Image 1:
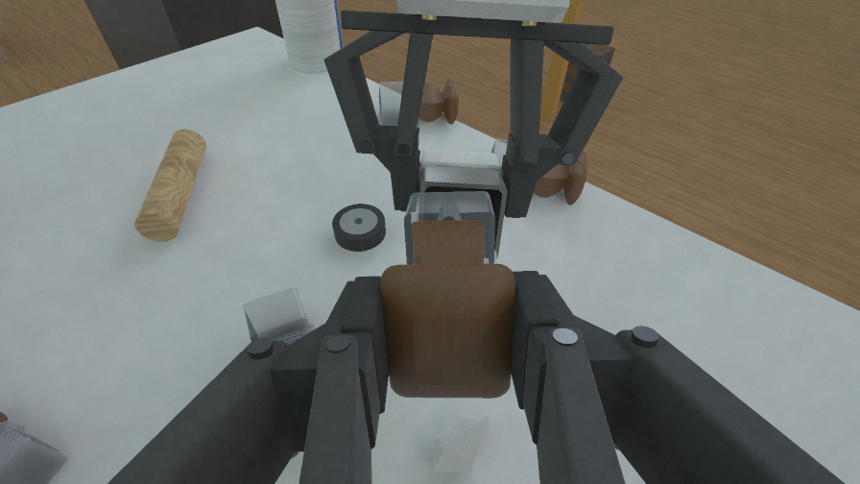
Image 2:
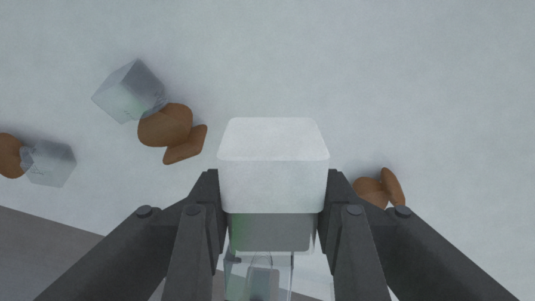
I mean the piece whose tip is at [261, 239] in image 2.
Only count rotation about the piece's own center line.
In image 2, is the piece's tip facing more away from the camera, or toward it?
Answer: toward
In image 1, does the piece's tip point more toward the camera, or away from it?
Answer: away
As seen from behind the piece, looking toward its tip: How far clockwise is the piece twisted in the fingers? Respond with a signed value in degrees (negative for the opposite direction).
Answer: 0
